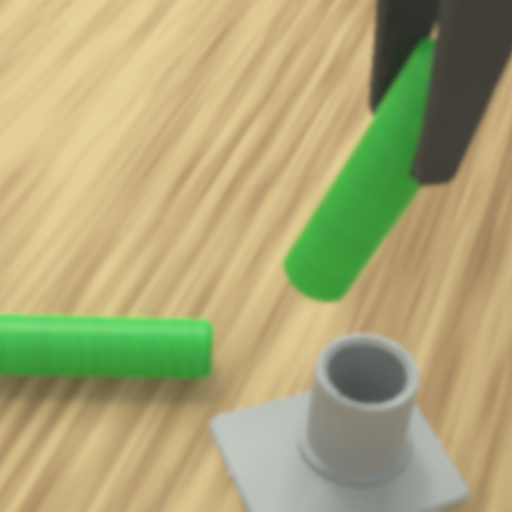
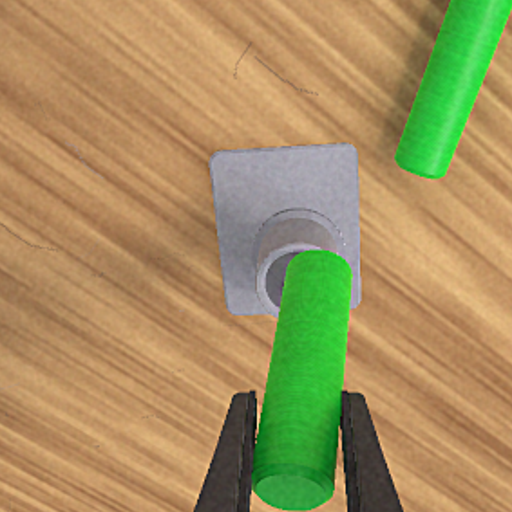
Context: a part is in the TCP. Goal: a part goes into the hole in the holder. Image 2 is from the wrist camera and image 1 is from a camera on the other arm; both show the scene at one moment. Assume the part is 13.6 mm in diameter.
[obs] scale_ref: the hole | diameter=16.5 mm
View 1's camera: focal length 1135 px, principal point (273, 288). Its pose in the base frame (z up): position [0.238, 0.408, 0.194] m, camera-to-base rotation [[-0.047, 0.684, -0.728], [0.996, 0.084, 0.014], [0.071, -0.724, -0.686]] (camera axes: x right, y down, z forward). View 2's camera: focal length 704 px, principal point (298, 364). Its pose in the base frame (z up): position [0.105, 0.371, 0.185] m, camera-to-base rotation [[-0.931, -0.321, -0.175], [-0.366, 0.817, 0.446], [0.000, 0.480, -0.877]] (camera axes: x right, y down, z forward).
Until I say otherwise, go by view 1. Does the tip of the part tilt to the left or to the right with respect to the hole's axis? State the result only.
Left
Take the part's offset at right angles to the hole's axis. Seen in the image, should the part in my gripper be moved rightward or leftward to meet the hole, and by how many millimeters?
Rightward, 13 mm
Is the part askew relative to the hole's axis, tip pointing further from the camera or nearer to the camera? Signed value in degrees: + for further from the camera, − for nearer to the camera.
-4
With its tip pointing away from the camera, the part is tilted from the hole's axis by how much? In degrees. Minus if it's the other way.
-4
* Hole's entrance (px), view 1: (367, 370)
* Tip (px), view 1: (312, 280)
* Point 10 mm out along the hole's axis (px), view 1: (374, 335)
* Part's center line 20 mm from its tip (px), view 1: (362, 204)
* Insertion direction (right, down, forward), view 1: [-0.07, 0.72, 0.69]
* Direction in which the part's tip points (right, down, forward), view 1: [-0.43, 0.66, 0.61]
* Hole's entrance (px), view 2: (298, 285)
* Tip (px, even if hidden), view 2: (319, 271)
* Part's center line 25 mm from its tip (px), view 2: (307, 361)
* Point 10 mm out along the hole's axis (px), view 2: (298, 301)
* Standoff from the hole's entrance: 24 mm
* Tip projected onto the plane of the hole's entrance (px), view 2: (317, 234)
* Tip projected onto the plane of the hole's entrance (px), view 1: (300, 366)
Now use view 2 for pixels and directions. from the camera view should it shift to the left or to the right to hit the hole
to the left
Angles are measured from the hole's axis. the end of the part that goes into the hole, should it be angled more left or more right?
left
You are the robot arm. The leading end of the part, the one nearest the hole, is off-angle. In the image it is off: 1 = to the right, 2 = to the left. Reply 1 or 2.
1
